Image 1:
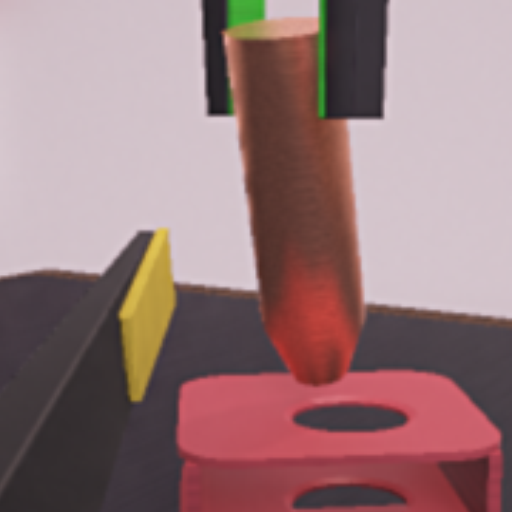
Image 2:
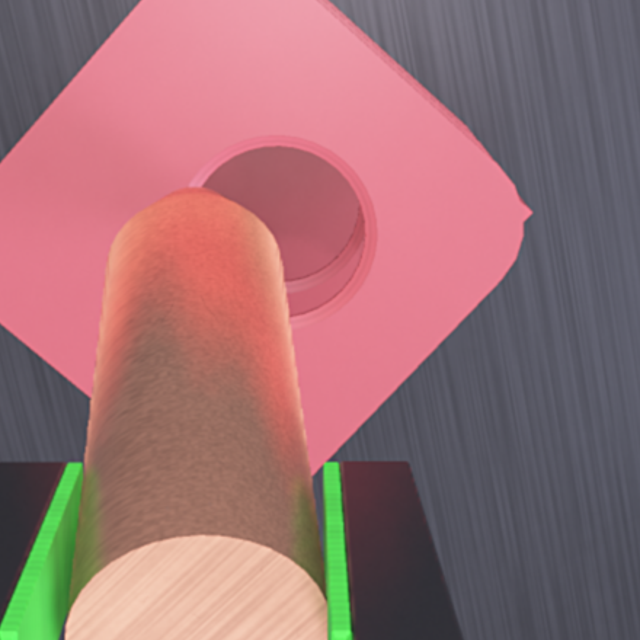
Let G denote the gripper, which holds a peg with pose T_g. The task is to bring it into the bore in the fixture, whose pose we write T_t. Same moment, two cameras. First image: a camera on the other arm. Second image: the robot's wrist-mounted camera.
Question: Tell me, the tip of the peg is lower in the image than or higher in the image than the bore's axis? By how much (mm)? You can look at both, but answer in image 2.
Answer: 3.3 mm higher
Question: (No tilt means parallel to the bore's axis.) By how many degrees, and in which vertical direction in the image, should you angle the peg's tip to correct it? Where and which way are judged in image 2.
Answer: 14° down
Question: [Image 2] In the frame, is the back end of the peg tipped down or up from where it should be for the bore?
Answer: down
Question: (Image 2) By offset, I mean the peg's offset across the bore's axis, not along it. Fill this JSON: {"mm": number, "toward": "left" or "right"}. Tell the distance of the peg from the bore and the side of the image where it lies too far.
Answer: {"mm": 12.9, "toward": "left"}
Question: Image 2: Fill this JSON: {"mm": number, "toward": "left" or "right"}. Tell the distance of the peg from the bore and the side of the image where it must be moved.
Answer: {"mm": 12.9, "toward": "right"}
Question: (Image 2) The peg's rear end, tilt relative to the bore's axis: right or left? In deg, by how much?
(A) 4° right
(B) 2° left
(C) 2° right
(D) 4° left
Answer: A
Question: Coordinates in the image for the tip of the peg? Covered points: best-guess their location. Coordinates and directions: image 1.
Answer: (320, 373)
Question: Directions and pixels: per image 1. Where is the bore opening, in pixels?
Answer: (350, 413)
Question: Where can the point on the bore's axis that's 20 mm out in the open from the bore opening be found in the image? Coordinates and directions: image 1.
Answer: (351, 334)
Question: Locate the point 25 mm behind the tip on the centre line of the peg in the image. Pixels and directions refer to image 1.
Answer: (310, 284)
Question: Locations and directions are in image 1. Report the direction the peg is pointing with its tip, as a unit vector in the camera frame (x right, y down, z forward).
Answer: [0.08, 0.91, 0.40]
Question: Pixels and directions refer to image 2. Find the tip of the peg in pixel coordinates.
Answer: (193, 225)
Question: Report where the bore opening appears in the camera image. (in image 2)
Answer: (276, 234)
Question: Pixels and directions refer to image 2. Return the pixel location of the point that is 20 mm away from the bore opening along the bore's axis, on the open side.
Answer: (274, 266)
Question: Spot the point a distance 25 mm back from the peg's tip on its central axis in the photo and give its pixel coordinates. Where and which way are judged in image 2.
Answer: (195, 306)
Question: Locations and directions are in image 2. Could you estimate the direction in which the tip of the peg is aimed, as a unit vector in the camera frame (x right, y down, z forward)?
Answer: [-0.08, -0.44, 0.89]
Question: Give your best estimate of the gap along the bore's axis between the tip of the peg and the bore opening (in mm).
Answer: 7.4
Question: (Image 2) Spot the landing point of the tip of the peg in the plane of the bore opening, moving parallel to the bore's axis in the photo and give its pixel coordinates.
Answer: (197, 215)
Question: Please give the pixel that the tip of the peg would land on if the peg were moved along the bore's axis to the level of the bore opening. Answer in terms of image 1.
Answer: (320, 401)
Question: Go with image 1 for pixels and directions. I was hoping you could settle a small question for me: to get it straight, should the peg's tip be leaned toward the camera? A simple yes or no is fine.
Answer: Yes
